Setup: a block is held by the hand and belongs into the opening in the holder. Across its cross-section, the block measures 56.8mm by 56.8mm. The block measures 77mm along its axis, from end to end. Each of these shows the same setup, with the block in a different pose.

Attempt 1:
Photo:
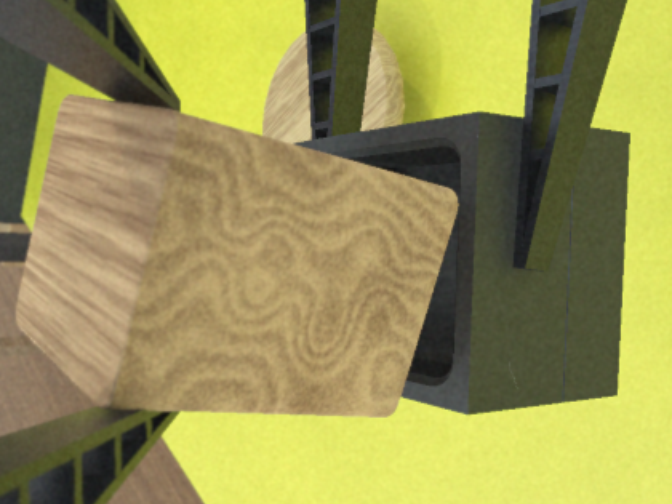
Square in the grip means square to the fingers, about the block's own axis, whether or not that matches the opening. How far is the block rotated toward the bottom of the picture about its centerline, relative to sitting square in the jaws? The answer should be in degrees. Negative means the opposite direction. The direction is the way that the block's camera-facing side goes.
17.2
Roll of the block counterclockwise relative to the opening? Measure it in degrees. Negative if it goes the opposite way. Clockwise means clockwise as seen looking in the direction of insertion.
-11.8
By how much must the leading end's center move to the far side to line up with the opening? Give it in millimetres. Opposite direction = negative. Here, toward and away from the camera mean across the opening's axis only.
4.5
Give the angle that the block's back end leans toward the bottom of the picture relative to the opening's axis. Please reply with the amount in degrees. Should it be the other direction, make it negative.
-7.2
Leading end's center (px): x=345, y=278

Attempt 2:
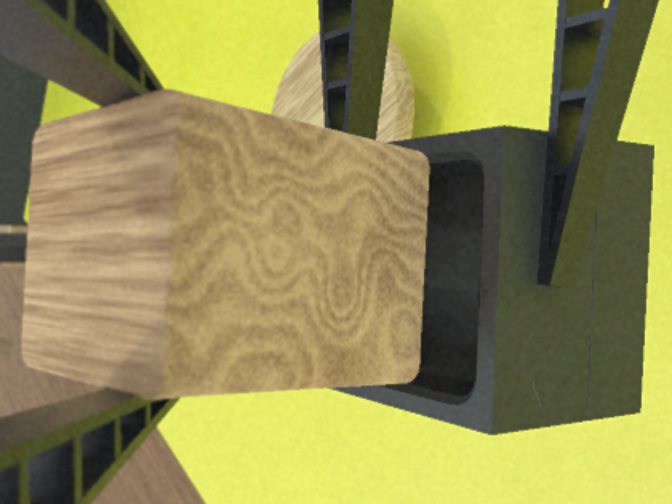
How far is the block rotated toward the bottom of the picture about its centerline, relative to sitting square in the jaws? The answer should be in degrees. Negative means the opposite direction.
3.6
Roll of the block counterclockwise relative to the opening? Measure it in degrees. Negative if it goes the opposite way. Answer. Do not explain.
1.8
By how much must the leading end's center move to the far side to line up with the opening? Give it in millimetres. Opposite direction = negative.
-5.8
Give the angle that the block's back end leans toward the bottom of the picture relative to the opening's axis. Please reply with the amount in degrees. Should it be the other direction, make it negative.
-3.0
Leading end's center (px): x=333, y=265

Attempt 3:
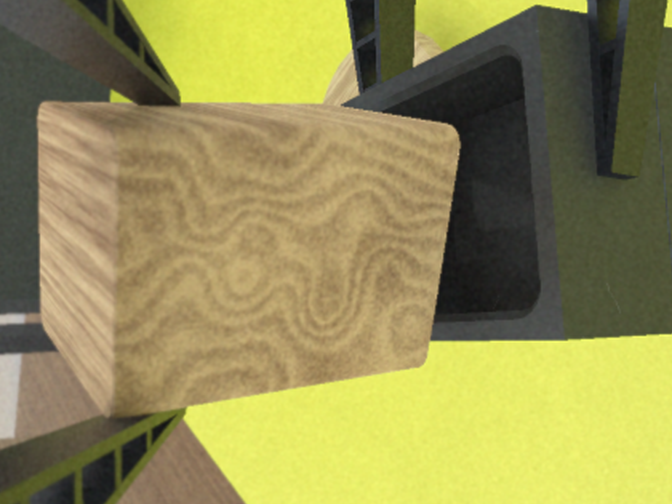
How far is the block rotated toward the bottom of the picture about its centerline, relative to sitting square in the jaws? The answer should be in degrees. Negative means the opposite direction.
19.3
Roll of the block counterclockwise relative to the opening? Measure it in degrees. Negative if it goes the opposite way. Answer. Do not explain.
-22.3
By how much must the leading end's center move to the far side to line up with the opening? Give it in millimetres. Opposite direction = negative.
-6.3
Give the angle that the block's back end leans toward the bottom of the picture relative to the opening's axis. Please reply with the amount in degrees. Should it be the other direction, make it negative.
4.2
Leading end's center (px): x=364, y=226

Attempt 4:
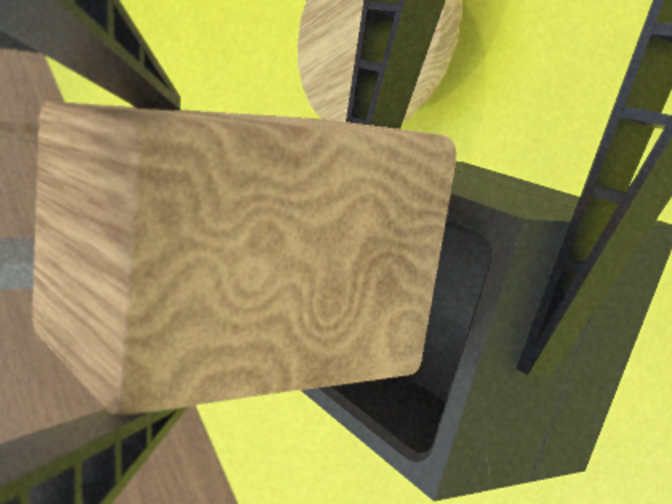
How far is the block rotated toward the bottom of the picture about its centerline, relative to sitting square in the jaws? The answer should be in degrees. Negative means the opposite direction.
17.2
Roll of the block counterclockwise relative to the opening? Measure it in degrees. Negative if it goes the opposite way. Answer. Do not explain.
5.6
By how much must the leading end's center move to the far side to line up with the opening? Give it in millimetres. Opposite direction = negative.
2.5
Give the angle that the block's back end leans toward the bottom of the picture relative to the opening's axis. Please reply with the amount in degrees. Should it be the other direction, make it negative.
2.4
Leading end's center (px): x=356, y=237

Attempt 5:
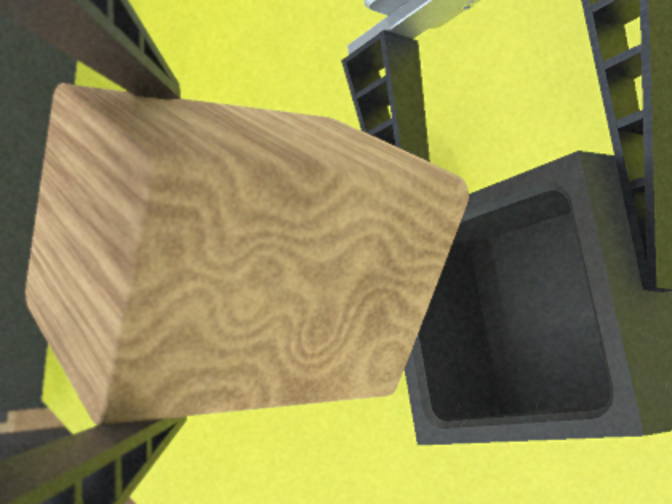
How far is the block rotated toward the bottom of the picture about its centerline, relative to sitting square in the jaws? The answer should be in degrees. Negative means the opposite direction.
28.1
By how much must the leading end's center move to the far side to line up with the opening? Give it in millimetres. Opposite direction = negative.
-3.6
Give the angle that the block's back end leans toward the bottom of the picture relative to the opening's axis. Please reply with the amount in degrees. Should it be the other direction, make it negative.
0.0
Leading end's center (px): x=355, y=249

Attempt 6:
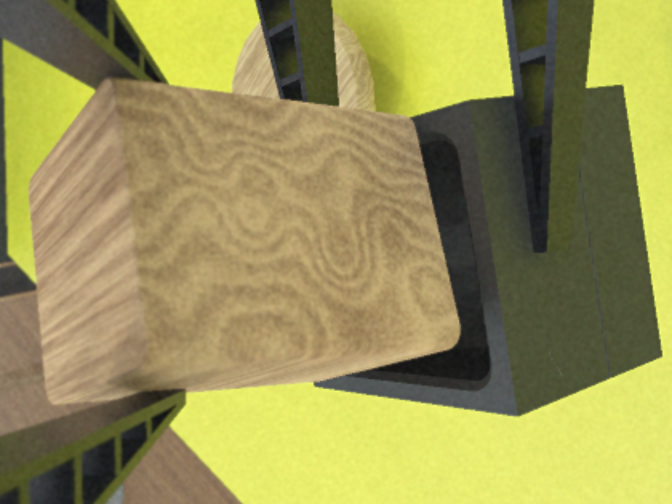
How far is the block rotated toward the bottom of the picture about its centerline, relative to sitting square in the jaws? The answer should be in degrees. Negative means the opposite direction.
-13.7
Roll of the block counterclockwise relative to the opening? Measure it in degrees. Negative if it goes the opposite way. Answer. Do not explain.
13.7
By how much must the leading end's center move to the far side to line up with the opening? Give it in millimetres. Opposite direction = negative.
-0.1
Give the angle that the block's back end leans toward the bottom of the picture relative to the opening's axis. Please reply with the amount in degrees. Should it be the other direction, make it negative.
-10.2
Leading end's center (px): x=355, y=258

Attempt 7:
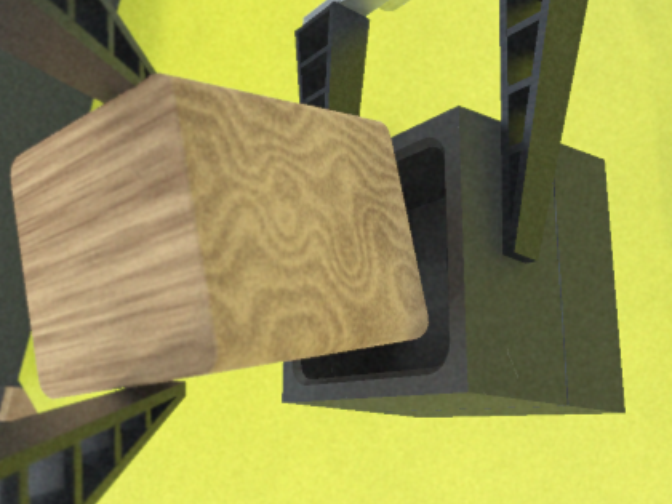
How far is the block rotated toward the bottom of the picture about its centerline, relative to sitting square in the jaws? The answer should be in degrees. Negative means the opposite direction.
-9.8
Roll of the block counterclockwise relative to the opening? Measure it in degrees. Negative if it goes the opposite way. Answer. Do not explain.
2.4
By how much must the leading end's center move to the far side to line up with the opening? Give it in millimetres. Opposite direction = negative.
-3.9
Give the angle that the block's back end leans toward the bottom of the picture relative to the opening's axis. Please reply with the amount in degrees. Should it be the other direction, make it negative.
7.7
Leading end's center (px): x=317, y=249

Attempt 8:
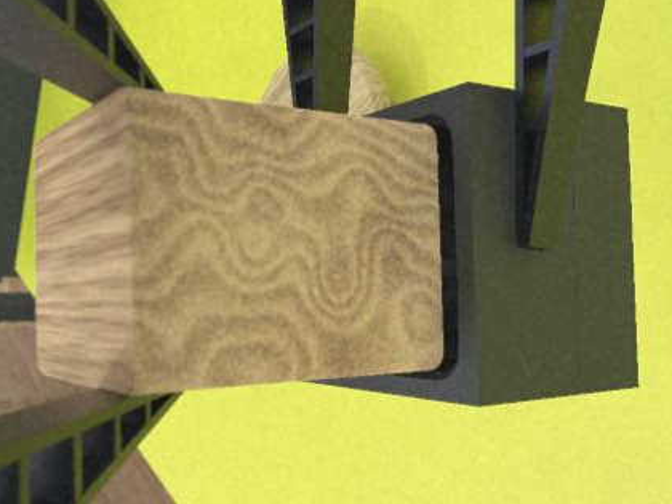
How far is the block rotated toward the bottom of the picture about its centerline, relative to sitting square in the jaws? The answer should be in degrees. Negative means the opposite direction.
0.0
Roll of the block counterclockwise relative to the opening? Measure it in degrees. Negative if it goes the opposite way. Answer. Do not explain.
0.0
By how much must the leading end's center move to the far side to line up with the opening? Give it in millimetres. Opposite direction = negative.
0.0
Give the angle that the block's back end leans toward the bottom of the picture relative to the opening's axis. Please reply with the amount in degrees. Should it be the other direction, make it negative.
0.0
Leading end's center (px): x=355, y=253
